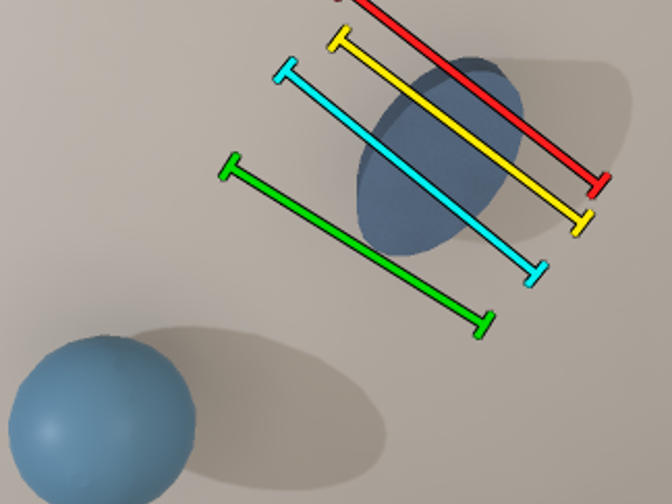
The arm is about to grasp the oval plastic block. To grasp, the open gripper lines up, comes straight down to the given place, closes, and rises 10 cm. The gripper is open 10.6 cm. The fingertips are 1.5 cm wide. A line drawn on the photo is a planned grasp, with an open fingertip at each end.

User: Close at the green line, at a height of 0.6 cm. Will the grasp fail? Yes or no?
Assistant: Yes
